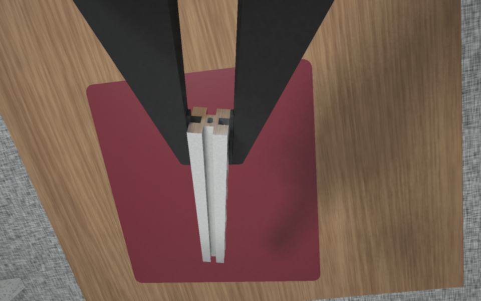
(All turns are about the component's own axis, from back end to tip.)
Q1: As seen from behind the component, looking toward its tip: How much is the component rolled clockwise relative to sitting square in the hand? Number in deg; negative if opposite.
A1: +6
